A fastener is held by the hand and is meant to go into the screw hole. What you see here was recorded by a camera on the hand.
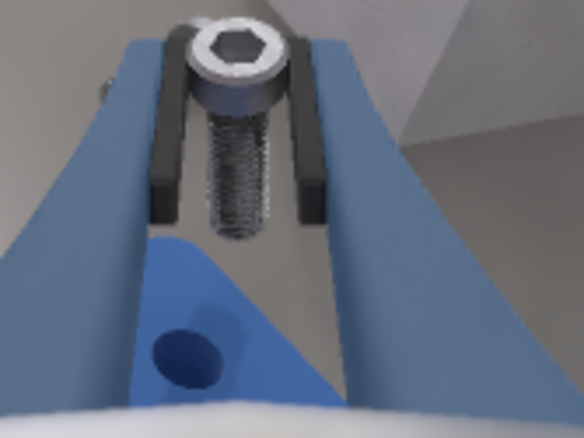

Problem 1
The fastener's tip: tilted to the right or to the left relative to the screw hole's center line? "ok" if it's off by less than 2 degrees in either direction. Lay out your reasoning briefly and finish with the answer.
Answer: Tip at (237, 220)
20 mm back along its center line: (237, 74)
If it were straight, that would be at (302, 69)
The difference has a component of 56.5 px to the left
At about 10.79 px/mm, that's 56.5 / 10.79 = 5.2 mm
Its rear end leans asin(5.2 / 20) = 15° that way, so its tip points to the right
=> right
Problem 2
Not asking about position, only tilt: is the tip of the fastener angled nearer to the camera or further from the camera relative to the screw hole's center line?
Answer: further
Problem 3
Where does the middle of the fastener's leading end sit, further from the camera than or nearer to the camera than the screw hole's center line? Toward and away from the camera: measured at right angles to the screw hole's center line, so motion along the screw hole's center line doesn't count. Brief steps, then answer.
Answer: Tip at (237, 220), screw hole at (188, 358)
Gap along the axis ≈ 7.8 mm
Pushed straight in, it lands at (215, 273)
Its miss has a component of 89.5 px further from the camera
Scale that way ≈ 6.99 px/mm
Offset = 89.5 / 6.99 = 12.8 mm
=> further
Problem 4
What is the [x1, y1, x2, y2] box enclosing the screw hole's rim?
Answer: [151, 329, 224, 389]
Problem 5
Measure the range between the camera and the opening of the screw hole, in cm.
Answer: 12.7 cm
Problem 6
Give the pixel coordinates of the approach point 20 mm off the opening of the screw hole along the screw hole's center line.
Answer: (250, 213)
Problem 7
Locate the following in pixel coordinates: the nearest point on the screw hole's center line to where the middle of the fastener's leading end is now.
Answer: (211, 305)
